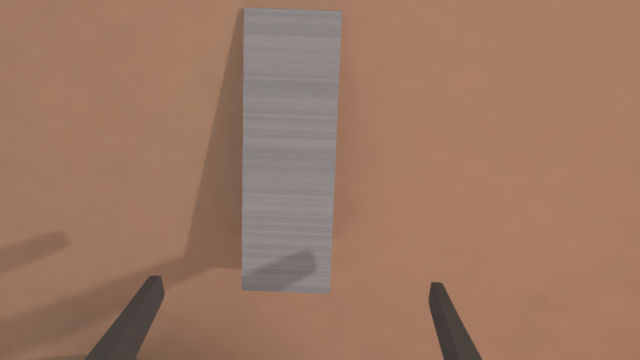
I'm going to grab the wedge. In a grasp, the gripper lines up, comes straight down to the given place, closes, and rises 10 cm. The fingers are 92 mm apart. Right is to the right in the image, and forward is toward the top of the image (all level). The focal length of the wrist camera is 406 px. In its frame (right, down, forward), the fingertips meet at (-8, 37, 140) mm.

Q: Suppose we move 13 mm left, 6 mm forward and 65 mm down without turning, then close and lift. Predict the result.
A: It's held firmly, and lifts cleanly.

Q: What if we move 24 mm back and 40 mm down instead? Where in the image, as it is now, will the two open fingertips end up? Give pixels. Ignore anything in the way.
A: (203, 266) and (404, 270)

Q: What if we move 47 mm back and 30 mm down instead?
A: (204, 317) and (403, 322)
